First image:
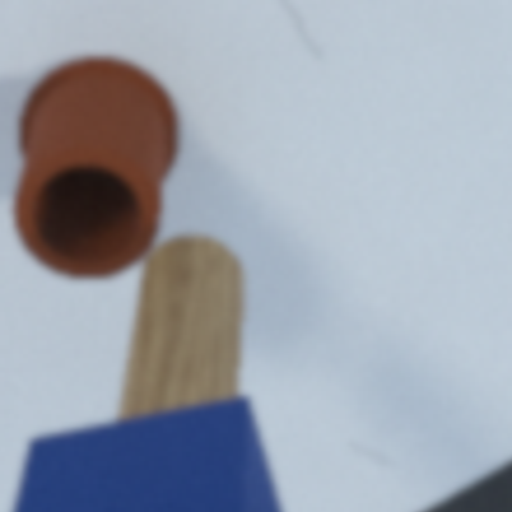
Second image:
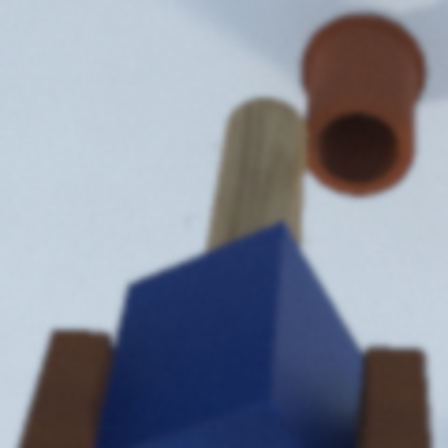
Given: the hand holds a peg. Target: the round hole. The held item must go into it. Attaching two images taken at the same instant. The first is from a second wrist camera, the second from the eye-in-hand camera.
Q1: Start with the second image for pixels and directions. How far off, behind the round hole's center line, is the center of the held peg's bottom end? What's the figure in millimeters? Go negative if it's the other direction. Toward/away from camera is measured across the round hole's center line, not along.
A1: -3
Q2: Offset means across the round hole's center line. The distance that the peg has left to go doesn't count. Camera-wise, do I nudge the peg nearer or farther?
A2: farther
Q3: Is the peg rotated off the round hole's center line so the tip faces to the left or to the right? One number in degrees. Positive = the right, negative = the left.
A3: -2
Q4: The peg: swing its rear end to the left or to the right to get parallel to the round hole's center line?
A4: Left
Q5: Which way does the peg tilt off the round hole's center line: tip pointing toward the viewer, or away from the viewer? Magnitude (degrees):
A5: Away, 2°
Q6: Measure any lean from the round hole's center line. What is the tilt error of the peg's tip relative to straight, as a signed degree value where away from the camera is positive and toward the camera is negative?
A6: +2°
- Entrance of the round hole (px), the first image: (86, 214)
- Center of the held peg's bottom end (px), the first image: (193, 280)
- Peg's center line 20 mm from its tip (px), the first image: (183, 364)
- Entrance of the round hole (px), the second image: (358, 149)
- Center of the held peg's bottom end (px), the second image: (265, 133)
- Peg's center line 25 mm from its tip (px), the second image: (256, 221)
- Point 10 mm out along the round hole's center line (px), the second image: (355, 183)
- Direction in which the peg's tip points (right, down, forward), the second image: [0.05, -0.60, 0.80]
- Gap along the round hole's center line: 4 mm
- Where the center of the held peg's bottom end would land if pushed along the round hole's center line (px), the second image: (268, 121)
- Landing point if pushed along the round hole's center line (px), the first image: (193, 266)
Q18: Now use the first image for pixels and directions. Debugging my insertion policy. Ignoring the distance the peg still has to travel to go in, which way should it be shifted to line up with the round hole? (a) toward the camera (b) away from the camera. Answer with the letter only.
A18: a
